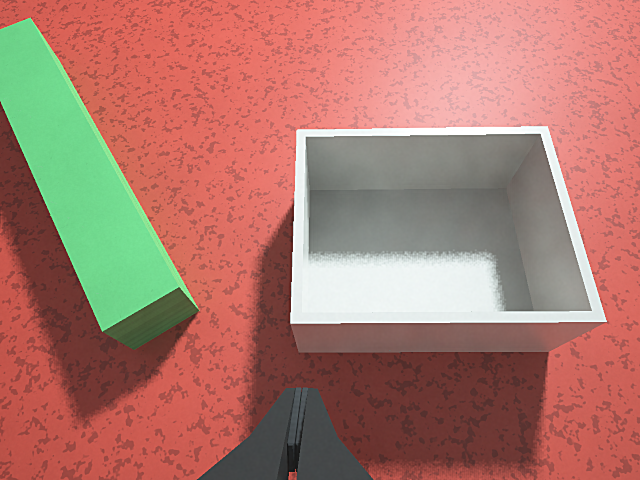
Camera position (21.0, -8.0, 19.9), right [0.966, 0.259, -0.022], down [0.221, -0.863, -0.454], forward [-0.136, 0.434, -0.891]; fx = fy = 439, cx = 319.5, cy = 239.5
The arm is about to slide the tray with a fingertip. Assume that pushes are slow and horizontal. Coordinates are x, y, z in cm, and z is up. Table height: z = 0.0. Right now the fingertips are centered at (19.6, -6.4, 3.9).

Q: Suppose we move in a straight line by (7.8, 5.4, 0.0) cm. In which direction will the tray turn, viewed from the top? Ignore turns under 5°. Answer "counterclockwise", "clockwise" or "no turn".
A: counterclockwise

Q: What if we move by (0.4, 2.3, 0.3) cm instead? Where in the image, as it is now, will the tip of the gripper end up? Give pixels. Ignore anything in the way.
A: (329, 335)

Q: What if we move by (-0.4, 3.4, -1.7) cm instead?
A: (317, 317)
